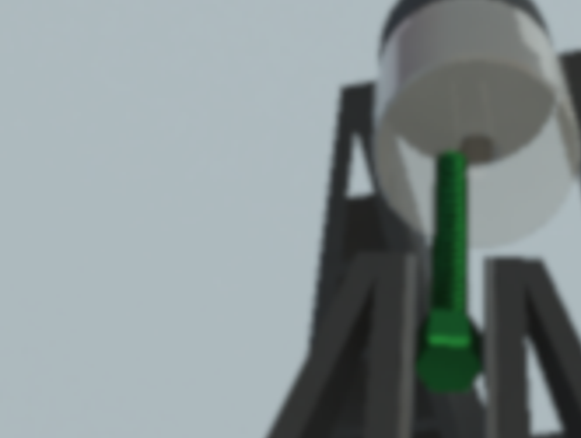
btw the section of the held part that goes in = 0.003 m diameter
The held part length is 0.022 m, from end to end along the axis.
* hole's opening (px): (477, 154)
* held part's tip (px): (450, 163)
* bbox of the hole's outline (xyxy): [458, 136, 495, 172]
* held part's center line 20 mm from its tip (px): (449, 341)
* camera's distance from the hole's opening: 11.2 cm
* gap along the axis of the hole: 2 mm
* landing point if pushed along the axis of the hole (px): (450, 154)
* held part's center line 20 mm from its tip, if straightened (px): (460, 300)

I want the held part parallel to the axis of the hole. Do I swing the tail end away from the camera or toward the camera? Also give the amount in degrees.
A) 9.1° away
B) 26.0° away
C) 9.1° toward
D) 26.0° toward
C

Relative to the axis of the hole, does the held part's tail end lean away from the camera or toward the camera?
away

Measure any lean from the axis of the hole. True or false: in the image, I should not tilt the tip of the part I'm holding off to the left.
False

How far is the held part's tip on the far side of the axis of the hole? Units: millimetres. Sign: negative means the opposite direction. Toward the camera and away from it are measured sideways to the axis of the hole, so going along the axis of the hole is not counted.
0
